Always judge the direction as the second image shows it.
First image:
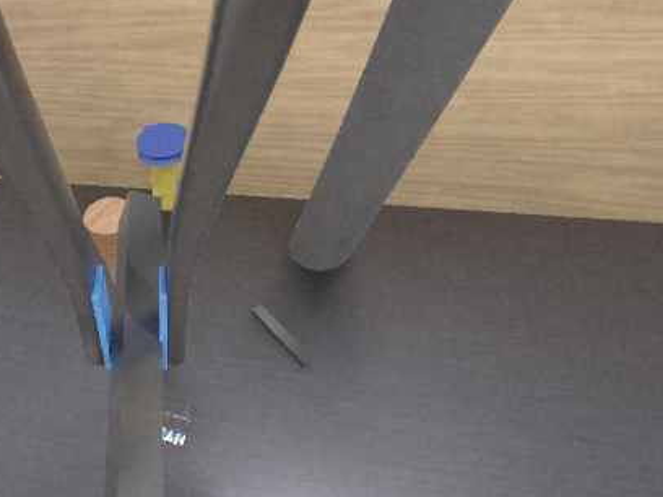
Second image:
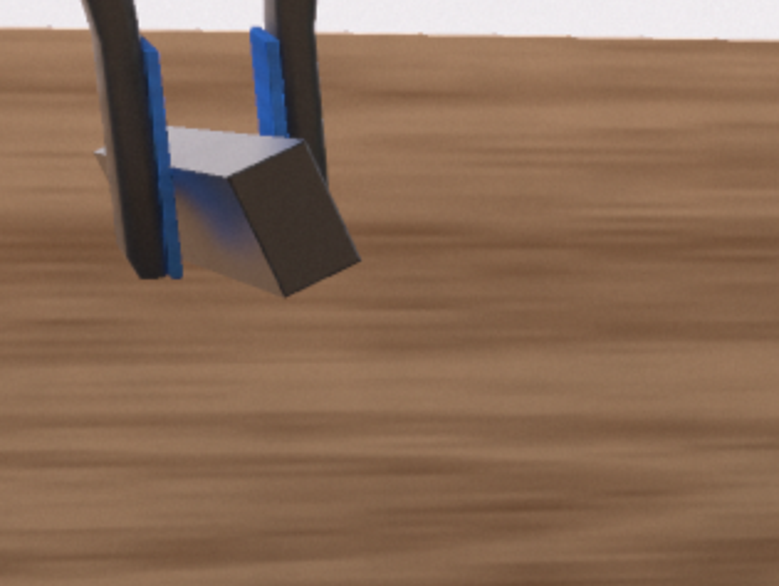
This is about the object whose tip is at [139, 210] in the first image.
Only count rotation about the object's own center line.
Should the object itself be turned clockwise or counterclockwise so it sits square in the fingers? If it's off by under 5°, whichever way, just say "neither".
clockwise
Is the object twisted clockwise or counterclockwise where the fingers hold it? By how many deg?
19° counterclockwise
